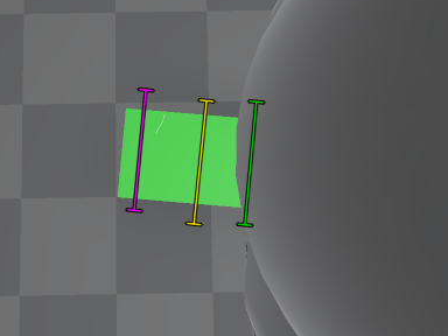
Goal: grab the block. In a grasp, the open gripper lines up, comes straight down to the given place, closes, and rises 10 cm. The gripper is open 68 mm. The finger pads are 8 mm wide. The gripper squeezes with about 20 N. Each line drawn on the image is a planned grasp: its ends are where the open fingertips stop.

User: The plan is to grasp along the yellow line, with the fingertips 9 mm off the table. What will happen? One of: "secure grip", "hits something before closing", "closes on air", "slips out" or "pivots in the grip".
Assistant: secure grip
